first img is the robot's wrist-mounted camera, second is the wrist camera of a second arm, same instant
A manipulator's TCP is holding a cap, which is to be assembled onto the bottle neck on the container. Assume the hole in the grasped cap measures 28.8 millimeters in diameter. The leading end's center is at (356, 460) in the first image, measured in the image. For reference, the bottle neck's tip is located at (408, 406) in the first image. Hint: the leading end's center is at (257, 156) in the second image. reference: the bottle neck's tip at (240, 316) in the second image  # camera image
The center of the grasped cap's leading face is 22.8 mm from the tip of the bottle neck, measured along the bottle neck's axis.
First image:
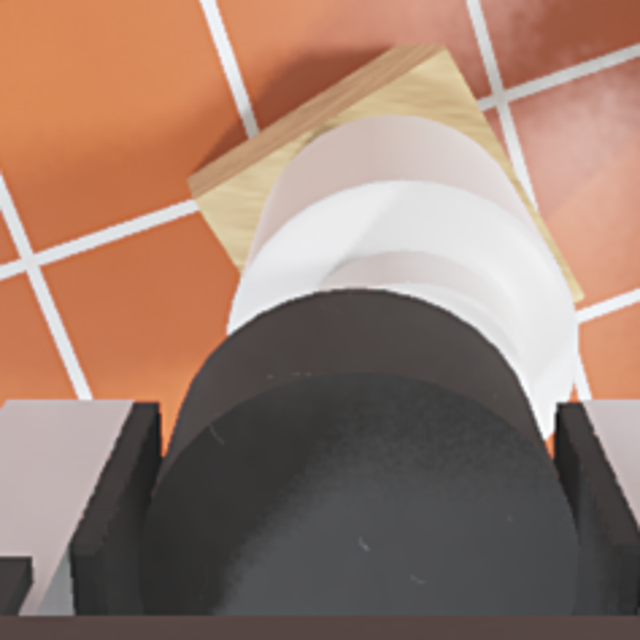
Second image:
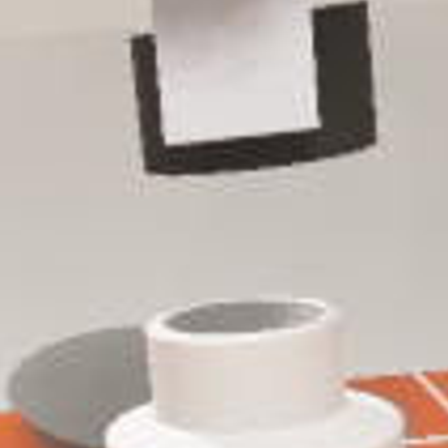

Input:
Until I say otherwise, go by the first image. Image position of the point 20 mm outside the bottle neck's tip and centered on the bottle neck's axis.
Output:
(416, 487)
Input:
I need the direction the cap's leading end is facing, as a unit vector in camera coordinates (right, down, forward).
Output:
[-0.01, -0.34, 0.94]
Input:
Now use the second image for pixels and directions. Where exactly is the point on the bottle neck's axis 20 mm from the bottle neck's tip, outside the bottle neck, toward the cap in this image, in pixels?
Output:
(229, 183)
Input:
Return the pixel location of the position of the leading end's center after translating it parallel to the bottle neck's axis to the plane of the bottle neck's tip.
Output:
(269, 306)
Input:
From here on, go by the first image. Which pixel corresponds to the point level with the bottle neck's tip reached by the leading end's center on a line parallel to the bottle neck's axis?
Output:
(356, 371)
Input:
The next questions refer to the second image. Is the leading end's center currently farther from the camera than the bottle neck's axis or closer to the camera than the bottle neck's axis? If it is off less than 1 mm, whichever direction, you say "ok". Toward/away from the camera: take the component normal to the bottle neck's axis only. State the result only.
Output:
Farther
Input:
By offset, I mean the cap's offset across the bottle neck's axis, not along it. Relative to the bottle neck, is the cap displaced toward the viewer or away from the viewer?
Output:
Away from the viewer
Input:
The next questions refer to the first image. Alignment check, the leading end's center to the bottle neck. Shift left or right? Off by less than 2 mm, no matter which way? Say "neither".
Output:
Right
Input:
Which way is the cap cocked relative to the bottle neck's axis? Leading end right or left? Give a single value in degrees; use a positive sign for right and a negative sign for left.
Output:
-1
